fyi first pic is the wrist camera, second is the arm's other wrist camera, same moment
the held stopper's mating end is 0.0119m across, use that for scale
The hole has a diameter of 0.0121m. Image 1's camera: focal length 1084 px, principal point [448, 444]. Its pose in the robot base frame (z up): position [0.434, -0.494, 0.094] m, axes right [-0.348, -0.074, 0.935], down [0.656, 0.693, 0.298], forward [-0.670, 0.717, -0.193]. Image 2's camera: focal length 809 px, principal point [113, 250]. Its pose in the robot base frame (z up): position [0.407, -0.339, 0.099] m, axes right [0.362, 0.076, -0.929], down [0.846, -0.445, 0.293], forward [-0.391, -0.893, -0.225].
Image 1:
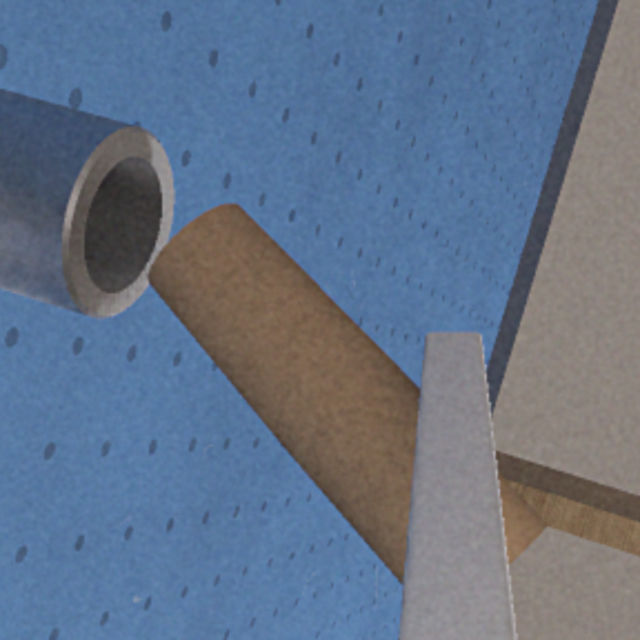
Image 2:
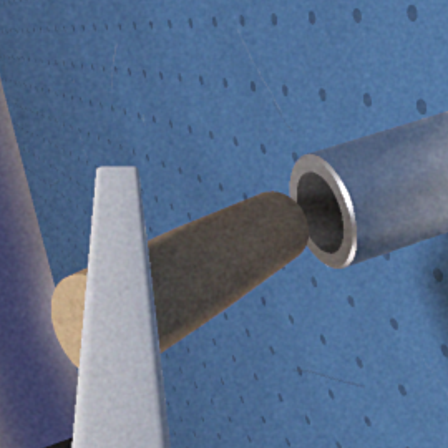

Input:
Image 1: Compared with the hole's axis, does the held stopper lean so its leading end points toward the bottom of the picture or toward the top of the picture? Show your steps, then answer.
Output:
Leading end at [195, 245]
20 mm back along its center line: [350, 417]
If it were straight, that would be at [411, 309]
The difference has a component of 121.6 px toward the bottom of the picture
At about 11.97 px/mm, that's 121.6 / 11.97 = 10.2 mm
Its tail end leans asin(10.2 / 20) = 31° that way, so its leading end points toward the top of the picture
So: up

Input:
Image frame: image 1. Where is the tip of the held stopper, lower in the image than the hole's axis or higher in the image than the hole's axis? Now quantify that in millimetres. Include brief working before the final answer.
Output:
Leading end at [195, 245], hole at [125, 225]
Gap along the axis ≈ 6.9 mm
Pushed straight in, it lands at [125, 225]
Its miss has a component of 0.8 px toward the top of the picture
Scale that way ≈ 11.55 px/mm
Offset = 0.8 / 11.55 = 0.1 mm
So: higher, 0.1 mm

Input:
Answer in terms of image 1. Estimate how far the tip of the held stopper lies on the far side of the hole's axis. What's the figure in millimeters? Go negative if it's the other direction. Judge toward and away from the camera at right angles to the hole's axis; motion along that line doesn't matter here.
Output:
0.0

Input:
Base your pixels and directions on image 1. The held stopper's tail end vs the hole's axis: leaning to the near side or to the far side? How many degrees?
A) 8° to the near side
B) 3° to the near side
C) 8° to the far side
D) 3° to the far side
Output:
D
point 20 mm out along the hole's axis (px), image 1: [335, 288]
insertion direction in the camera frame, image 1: [-0.93, -0.30, 0.19]
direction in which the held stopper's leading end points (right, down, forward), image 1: [-0.67, -0.74, 0.06]
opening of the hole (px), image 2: [319, 212]
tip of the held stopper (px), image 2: [276, 226]
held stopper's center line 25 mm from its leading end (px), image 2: [165, 288]
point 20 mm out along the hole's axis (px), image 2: [191, 254]
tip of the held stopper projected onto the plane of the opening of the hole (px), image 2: [319, 212]
